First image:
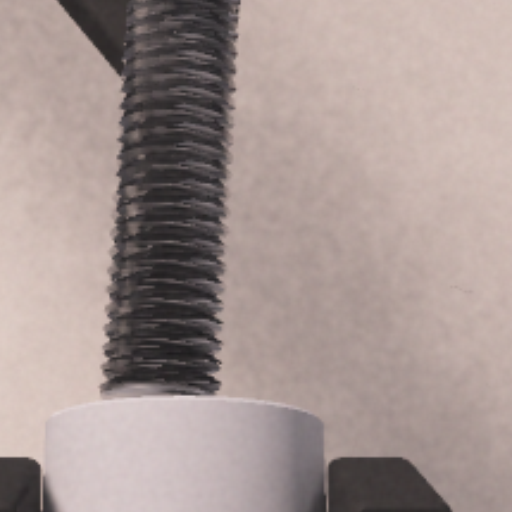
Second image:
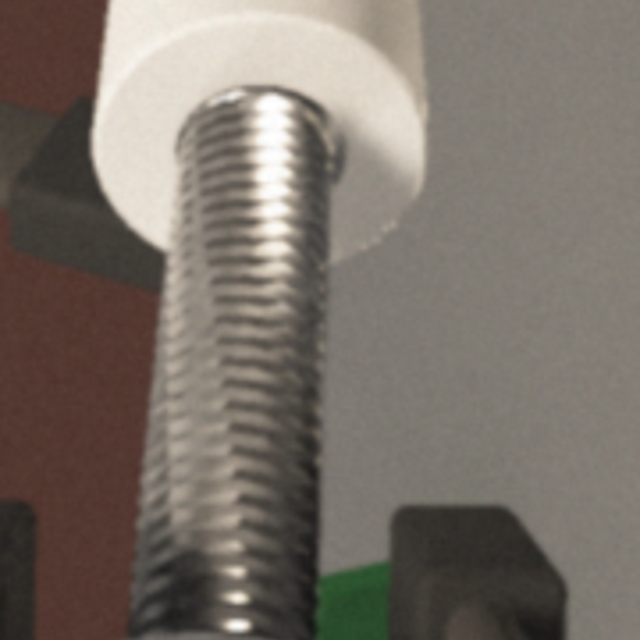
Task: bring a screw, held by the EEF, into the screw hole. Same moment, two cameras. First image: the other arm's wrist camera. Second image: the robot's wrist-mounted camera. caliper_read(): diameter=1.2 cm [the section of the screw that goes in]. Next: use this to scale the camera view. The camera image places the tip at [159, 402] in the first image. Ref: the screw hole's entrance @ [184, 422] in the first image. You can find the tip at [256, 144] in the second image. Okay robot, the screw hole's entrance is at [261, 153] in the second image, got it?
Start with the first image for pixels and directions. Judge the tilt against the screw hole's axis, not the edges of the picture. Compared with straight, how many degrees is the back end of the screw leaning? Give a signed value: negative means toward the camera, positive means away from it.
-1.5°
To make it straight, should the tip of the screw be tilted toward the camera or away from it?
The tip should be tilted 1.5° toward the camera.
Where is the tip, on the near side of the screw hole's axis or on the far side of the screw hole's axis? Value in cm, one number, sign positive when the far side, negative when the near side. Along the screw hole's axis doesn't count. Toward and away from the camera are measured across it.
-0.04
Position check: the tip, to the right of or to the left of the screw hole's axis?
left
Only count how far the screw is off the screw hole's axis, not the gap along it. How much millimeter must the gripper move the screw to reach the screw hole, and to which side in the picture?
2.3 mm to the right
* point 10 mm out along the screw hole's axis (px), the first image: [184, 320]
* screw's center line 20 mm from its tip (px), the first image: [171, 202]
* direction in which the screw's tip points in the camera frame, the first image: [-0.05, 0.95, -0.30]
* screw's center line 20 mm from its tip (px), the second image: [243, 333]
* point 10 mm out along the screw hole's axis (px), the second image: [259, 237]
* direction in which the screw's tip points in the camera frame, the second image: [0.04, -0.66, 0.75]
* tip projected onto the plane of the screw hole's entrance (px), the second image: [257, 130]
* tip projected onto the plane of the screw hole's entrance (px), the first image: [159, 421]
